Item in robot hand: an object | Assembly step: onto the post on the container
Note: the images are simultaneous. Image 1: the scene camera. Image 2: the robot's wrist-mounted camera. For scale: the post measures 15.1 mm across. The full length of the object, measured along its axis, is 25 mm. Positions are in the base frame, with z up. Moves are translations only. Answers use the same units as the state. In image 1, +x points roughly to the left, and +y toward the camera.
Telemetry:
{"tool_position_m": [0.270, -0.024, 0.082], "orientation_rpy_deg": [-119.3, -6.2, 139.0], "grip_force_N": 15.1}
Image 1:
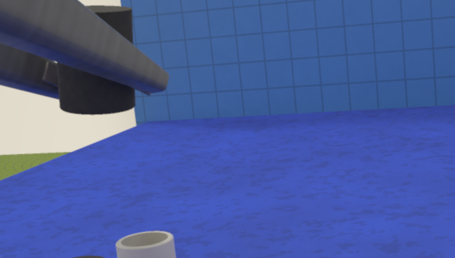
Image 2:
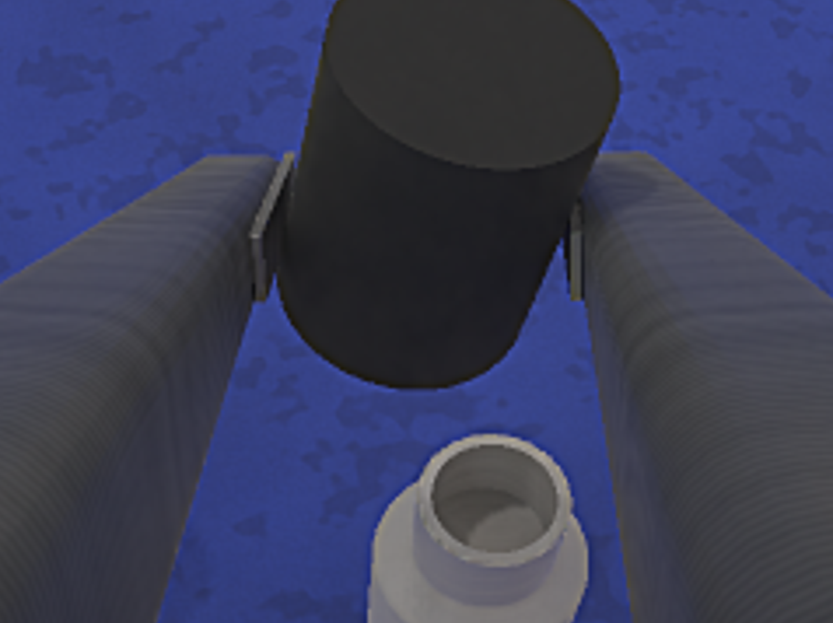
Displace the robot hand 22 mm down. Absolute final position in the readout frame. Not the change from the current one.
[0.270, -0.024, 0.060]
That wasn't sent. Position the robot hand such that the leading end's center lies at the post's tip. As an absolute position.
[0.261, -0.017, 0.047]
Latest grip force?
15.1 N
